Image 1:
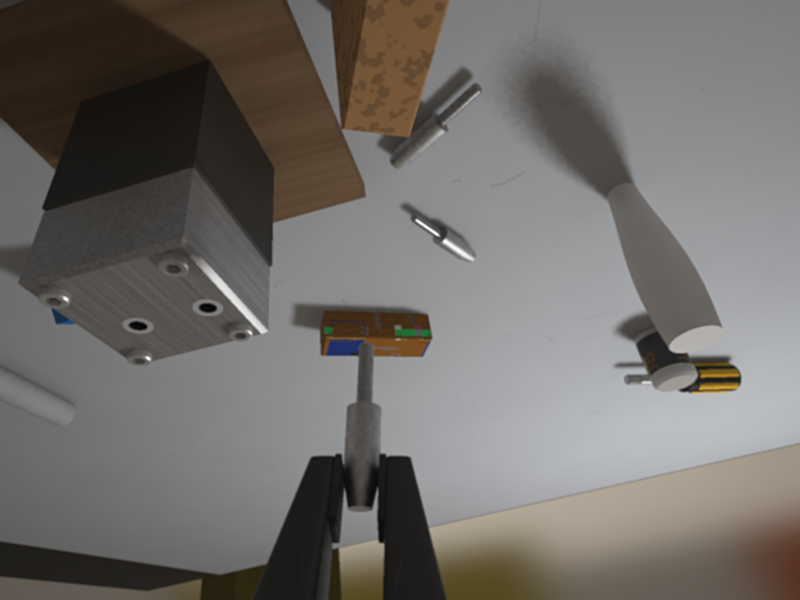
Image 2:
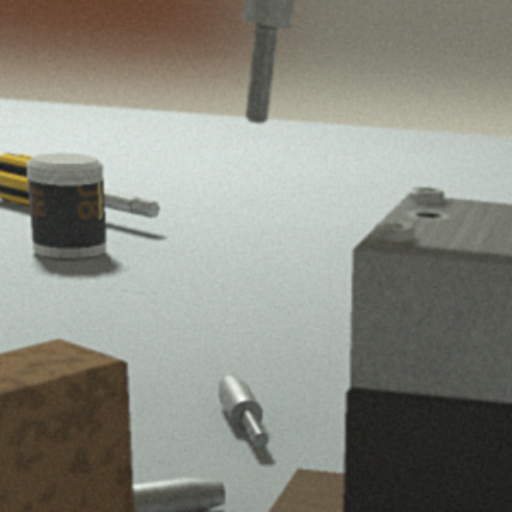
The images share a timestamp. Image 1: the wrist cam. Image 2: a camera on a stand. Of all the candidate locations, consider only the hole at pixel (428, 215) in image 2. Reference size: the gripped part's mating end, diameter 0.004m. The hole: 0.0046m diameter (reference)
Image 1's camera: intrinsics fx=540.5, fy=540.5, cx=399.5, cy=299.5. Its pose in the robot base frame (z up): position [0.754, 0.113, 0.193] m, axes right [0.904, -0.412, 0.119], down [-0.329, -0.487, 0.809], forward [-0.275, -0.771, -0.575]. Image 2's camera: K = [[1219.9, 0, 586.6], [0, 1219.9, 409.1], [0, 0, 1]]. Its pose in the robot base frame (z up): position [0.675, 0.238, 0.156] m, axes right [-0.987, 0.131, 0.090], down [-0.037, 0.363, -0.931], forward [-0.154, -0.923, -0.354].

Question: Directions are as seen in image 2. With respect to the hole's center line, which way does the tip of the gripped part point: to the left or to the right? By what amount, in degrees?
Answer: left, 7°
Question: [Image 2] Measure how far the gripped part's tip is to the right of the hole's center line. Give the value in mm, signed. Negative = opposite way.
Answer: -30.8
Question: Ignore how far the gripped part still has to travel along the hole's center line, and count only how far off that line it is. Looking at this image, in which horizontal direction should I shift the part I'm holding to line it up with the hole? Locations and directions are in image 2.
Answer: To the right.
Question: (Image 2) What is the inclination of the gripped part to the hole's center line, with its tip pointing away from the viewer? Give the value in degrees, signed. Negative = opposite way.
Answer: 2
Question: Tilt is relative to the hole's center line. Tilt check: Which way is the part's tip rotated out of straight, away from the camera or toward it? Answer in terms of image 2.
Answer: The tip is rotated 2° away from the camera.
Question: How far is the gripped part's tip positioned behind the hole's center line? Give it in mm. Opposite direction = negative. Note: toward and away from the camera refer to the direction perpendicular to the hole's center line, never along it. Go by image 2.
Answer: 26.4
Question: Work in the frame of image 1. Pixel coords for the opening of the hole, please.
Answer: (207, 307)
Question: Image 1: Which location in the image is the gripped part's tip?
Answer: (366, 344)
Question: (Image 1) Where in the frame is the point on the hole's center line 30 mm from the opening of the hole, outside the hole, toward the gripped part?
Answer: (196, 417)
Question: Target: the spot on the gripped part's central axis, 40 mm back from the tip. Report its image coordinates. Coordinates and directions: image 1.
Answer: (360, 501)
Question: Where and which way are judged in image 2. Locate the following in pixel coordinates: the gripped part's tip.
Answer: (256, 121)
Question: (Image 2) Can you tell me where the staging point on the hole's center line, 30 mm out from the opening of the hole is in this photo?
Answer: (436, 37)
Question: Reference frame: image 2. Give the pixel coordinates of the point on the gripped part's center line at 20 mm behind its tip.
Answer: (268, 11)
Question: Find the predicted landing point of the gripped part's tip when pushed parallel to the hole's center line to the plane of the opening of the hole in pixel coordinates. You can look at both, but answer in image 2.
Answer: (256, 176)
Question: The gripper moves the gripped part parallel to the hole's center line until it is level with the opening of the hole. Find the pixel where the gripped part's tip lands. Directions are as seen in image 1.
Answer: (363, 312)
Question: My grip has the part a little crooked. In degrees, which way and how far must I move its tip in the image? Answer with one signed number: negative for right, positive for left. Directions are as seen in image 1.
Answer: 7°
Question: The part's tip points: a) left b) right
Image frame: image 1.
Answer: b
